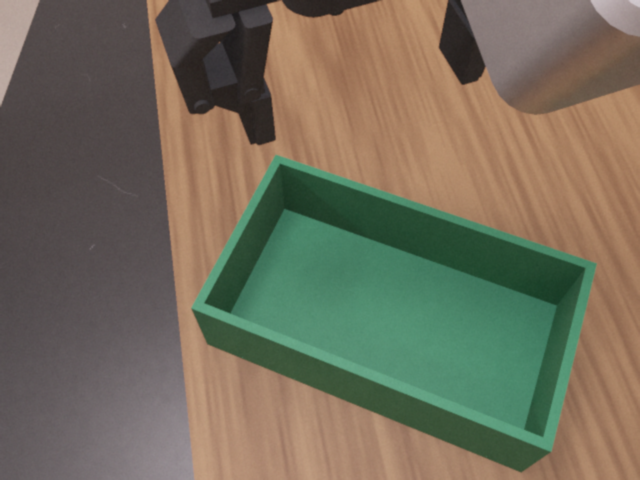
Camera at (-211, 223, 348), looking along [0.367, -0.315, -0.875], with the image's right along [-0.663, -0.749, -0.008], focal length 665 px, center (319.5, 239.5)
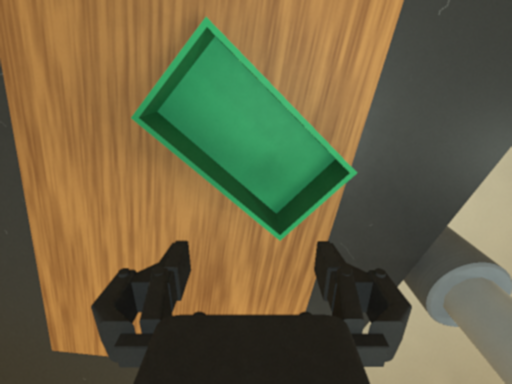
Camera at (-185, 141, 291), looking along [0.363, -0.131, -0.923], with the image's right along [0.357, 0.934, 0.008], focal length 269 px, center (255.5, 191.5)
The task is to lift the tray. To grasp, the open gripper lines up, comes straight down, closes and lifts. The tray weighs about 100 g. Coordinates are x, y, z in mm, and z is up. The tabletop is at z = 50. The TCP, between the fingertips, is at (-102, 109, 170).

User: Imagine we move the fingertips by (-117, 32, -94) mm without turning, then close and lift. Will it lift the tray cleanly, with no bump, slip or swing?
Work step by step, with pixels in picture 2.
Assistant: Open fingertips: (185, 28) and (283, 29)
Their height above the table: 26 mm
Way in: clear.
The fingers overlap it by 18 mm from their tips.
They meet a corner or a slope.
That's too steep for friction to hold.
Answer: No.
